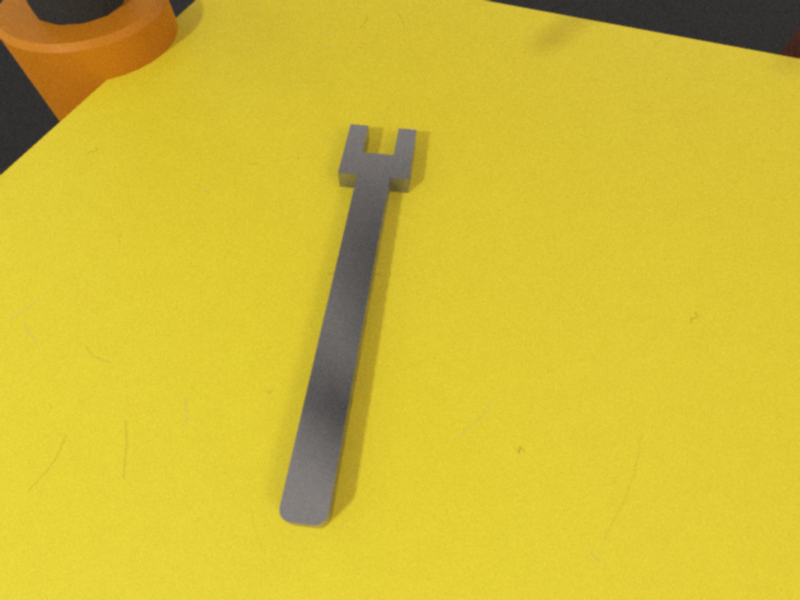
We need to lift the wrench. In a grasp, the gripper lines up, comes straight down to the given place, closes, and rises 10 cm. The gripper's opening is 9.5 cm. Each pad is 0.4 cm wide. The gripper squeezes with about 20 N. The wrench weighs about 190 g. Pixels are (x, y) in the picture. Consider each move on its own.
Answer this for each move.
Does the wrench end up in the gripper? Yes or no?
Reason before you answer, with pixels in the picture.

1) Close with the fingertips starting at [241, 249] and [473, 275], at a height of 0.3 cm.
Way in: clear.
The fingers overlap it by 0.5 cm from their tips.
Width at the pads: 1.3 cm
Once gripped, the pads press on it head-on.
Weight: about 190 g
Center of mass: [356, 264], 0.2 cm horizontally from the middle of where it's gripped
The pads can hold that.
Answer: Yes

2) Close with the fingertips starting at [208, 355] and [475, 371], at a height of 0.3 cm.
Way in: clear.
The fingers overlap it by 0.5 cm from their tips.
Width at the pads: 1.4 cm
Once gripped, the pads press on it head-on.
Weight: about 190 g
Center of mass: [356, 264], 4.3 cm horizontally from the middle of where it's gripped
The pads can hold that.
Answer: Yes

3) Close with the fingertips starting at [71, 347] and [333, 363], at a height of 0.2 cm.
Way in: a finger hits the wrench at [335, 348].
Answer: No

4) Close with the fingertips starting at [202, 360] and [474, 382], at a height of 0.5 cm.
Way in: clear.
The fingers overlap it by 0.3 cm from their tips.
Width at the pads: 1.3 cm
Once gripped, the pads press on it head-on.
Weight: about 190 g
Center of mass: [356, 264], 4.7 cm horizontally from the middle of where it's gripped
The pads can hold that.
Answer: Yes

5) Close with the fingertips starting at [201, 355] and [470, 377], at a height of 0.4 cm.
Way in: clear.
The fingers overlap it by 0.5 cm from their tips.
Width at the pads: 1.4 cm
Once gripped, the pads press on it head-on.
Weight: about 190 g
Center of mass: [356, 264], 4.4 cm horizontally from the middle of where it's gripped
The pads can hold that.
Answer: Yes
